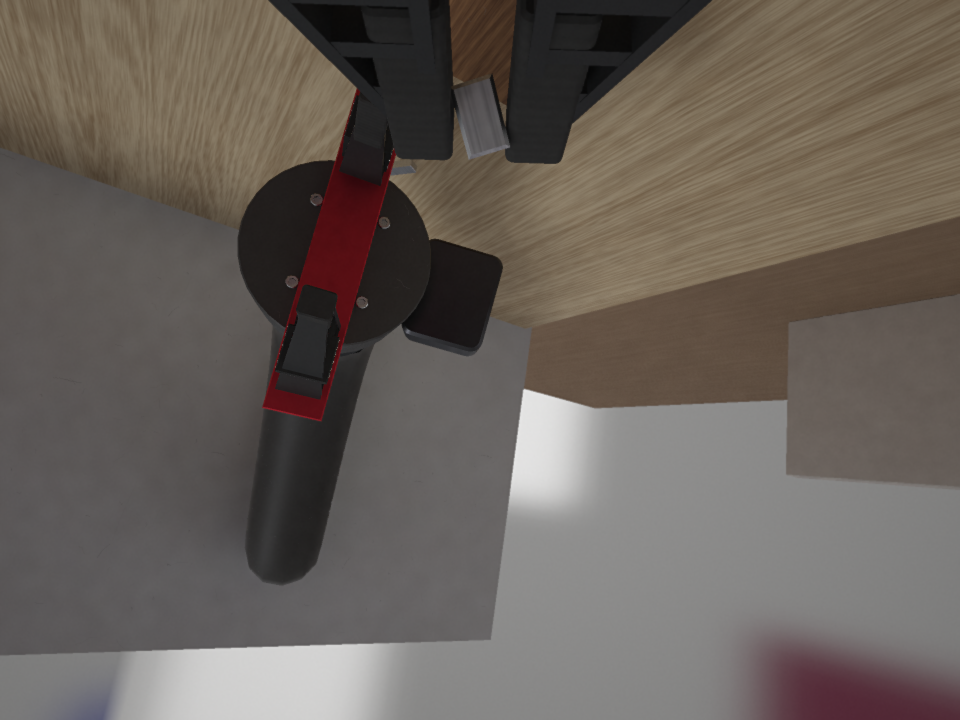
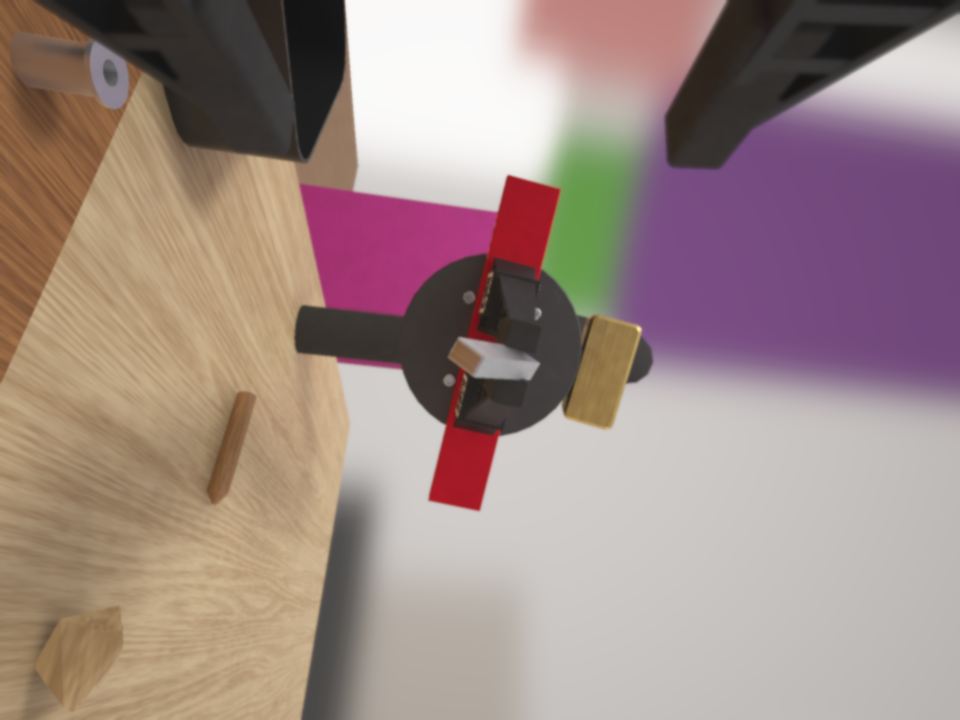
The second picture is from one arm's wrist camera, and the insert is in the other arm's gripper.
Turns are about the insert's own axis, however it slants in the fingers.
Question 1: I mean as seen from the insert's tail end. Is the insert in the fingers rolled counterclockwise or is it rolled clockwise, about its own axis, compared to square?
Counterclockwise
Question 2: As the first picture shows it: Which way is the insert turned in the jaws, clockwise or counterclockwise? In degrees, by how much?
Counterclockwise, 18°
